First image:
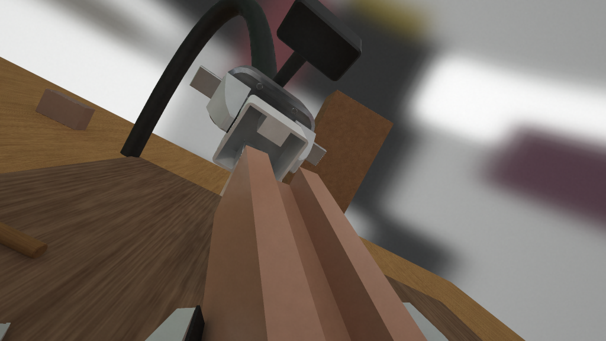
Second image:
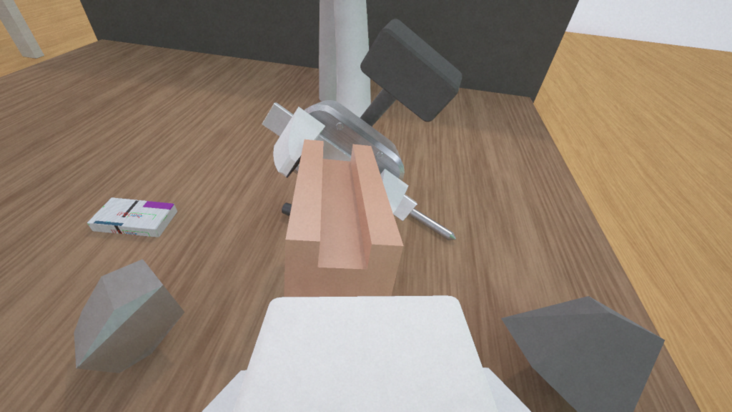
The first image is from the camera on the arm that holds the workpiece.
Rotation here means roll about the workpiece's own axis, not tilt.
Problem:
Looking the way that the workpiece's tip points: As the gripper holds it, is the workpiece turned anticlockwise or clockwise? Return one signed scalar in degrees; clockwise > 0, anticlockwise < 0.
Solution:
+28

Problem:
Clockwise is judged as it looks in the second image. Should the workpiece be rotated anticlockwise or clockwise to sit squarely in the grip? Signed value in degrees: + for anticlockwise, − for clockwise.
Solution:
-28

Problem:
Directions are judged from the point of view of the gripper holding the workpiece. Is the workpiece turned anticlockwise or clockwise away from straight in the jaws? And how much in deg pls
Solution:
28° clockwise
